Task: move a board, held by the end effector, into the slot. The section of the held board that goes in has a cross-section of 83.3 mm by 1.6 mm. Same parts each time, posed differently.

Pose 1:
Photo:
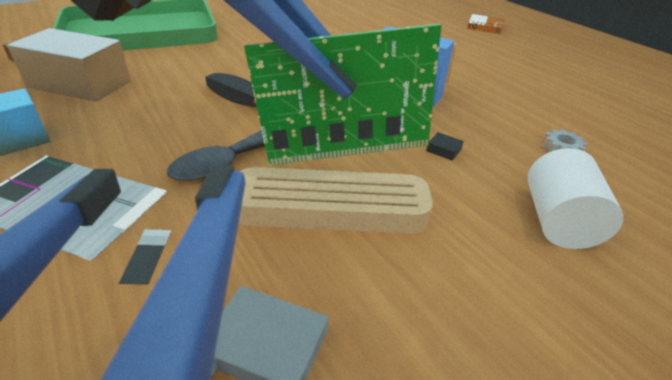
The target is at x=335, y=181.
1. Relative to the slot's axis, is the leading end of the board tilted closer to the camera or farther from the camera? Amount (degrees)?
farther, 3.1 deg

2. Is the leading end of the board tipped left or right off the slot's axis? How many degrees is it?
right, 5.6 deg

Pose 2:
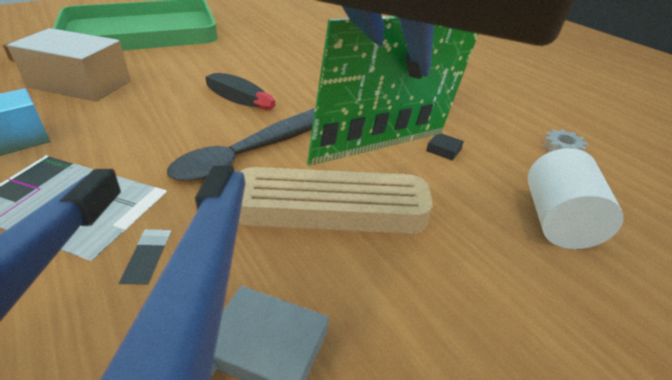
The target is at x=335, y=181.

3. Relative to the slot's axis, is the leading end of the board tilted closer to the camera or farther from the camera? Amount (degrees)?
closer, 0.8 deg

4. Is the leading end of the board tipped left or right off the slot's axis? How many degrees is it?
left, 6.9 deg

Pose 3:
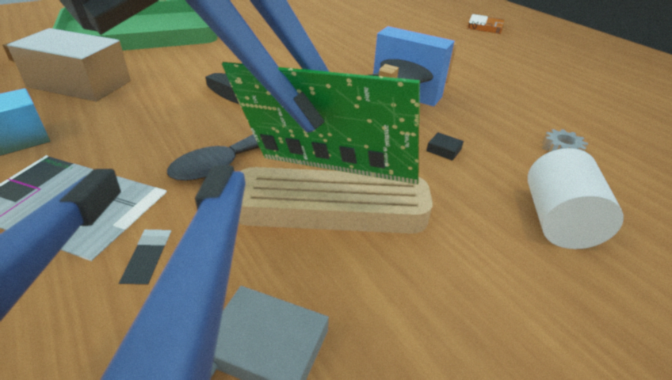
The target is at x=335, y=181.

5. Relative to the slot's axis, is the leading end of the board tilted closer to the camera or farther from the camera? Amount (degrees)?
farther, 15.7 deg

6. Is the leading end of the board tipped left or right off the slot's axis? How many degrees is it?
right, 10.7 deg

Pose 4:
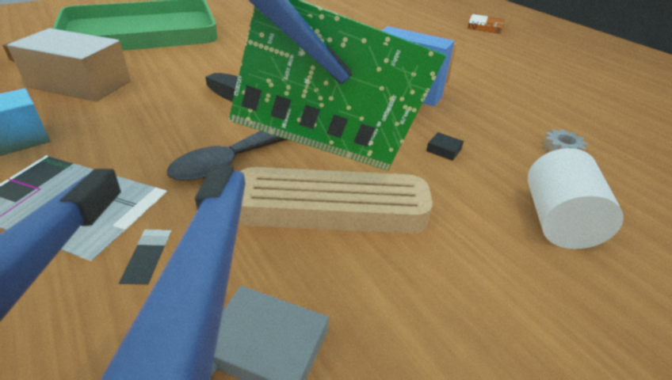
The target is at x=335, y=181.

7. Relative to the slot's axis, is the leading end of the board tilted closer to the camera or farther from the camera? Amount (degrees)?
closer, 4.0 deg

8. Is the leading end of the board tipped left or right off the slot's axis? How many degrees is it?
left, 17.2 deg

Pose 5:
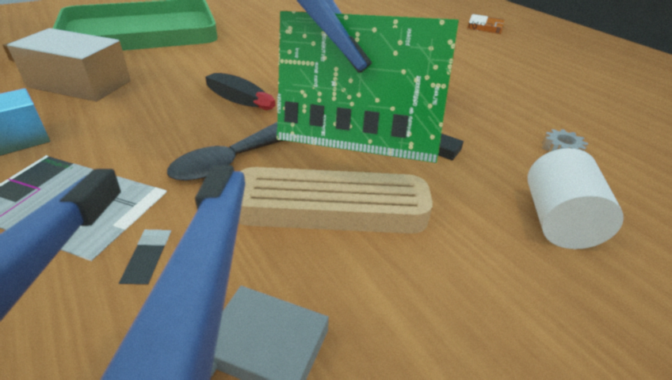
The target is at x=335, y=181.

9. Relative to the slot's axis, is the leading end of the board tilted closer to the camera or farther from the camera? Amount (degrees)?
closer, 20.1 deg

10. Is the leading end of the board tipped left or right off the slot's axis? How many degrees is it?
left, 0.8 deg

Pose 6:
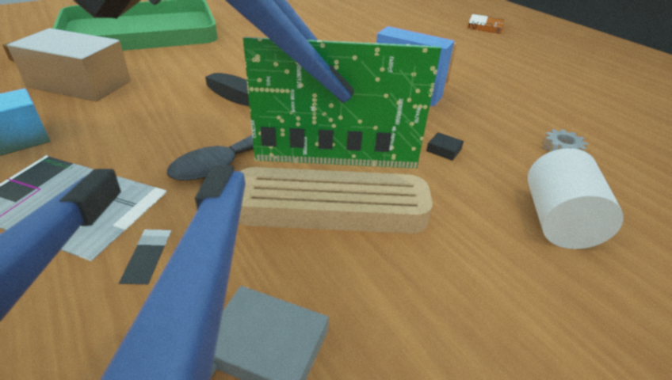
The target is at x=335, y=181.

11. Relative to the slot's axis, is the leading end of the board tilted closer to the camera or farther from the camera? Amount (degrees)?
0.0 deg

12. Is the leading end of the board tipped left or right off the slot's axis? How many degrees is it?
0.0 deg

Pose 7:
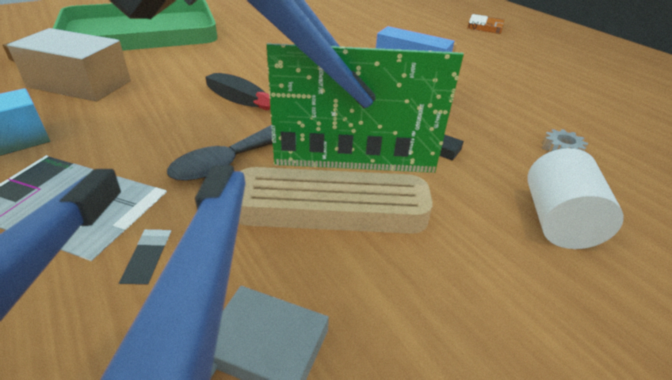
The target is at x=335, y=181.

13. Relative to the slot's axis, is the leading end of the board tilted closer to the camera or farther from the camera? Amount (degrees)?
farther, 0.2 deg

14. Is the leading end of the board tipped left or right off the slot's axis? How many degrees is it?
0.0 deg
